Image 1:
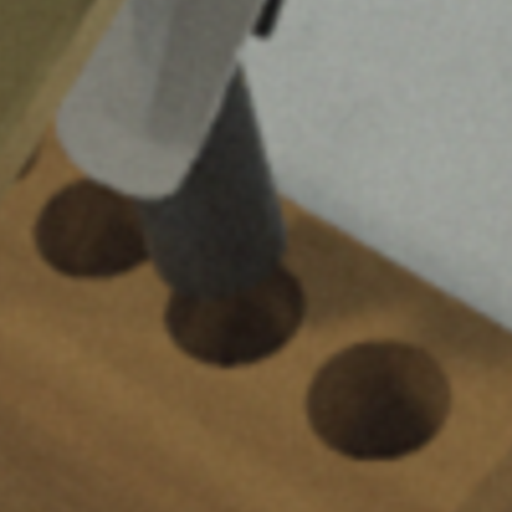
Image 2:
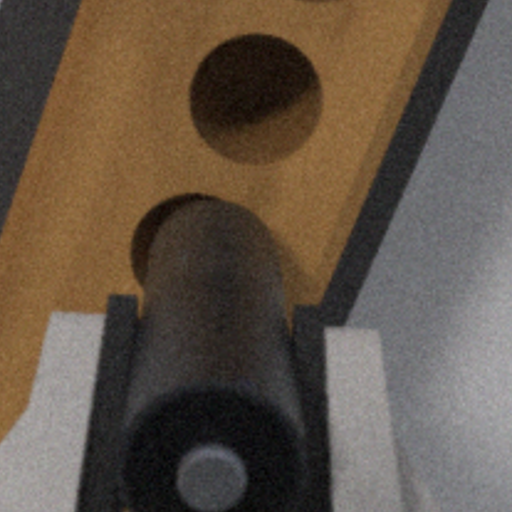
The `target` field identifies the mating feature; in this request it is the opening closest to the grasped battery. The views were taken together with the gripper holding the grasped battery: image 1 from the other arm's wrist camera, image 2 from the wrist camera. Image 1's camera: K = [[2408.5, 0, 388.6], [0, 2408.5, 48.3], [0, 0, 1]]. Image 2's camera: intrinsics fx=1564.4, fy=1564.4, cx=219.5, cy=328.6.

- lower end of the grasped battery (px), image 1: (220, 248)
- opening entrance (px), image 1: (235, 309)
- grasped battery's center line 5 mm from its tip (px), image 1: (207, 205)
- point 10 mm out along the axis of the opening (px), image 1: (218, 227)
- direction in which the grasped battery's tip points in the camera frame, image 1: [0.14, 0.70, 0.70]
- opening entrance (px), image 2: (194, 255)
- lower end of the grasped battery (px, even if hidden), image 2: (214, 261)
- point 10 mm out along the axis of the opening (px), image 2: (191, 296)
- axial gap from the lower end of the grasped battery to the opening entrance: 5 mm
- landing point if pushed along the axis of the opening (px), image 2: (214, 241)
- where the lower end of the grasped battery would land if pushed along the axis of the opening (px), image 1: (228, 288)
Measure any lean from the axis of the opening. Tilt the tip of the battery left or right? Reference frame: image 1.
Left
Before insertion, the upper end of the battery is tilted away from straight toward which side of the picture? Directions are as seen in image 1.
Left
